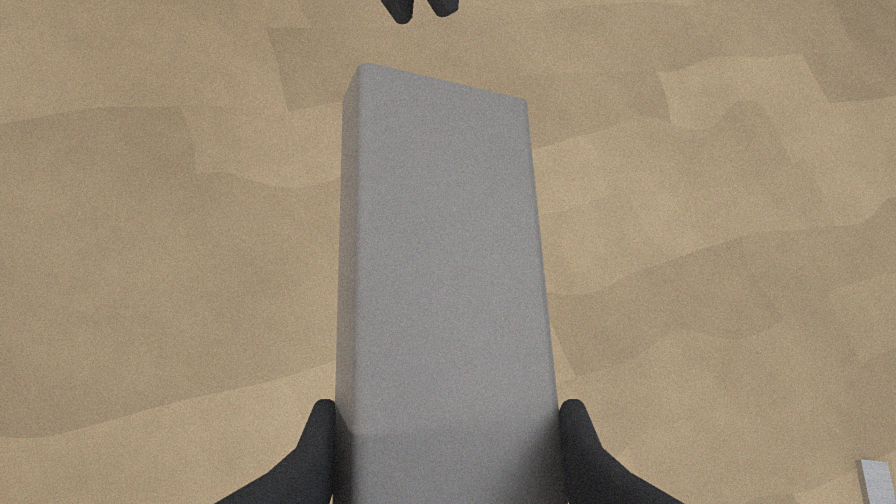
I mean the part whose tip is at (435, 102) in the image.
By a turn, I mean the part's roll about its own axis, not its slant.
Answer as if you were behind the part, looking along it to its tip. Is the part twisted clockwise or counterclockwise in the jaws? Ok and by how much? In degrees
clockwise, 22°
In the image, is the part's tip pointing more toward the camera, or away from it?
away
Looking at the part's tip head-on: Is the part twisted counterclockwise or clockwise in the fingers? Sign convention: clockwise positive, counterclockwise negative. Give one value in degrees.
-22
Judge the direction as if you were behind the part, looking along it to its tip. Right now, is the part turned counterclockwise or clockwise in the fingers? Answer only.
clockwise
